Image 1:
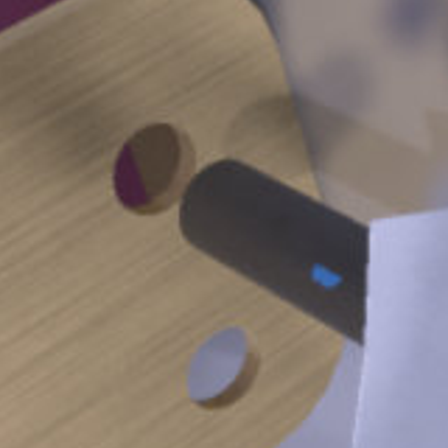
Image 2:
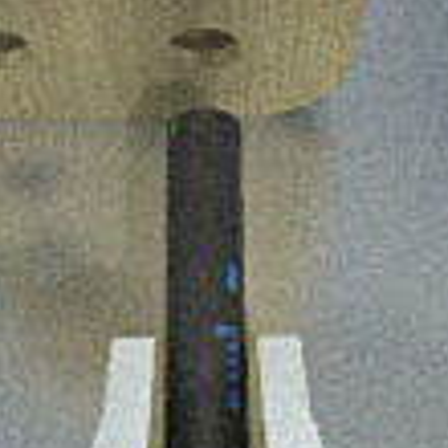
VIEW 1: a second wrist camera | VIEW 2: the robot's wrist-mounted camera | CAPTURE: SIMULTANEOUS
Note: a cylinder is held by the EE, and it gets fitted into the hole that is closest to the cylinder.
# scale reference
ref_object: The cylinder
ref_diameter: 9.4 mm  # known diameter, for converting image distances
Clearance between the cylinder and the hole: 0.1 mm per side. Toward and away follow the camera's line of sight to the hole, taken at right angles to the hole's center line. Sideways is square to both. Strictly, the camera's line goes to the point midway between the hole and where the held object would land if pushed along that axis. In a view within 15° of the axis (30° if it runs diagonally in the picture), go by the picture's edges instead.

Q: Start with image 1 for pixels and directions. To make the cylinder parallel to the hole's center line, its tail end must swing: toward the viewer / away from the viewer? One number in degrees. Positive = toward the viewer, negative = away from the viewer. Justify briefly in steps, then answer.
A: Tip at (217, 204)
20 mm back along its center line: (350, 278)
If it were straight, that would be at (350, 278)
The difference has a component of 0.0 px away from the viewer
At about 7.96 px/mm, that's 0.0 / 7.96 = 0.0 mm
Its tail end leans asin(0.0 / 20) = 0° that way
Final answer: 0
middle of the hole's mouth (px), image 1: (155, 169)
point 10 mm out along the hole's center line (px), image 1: (214, 202)
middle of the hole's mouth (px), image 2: (203, 49)
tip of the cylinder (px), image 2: (203, 124)
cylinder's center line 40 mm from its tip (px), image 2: (206, 438)
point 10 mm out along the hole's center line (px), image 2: (203, 120)
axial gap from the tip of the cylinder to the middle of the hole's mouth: 10.6 mm
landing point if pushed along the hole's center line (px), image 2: (203, 49)
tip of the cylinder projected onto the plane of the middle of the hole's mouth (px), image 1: (155, 169)
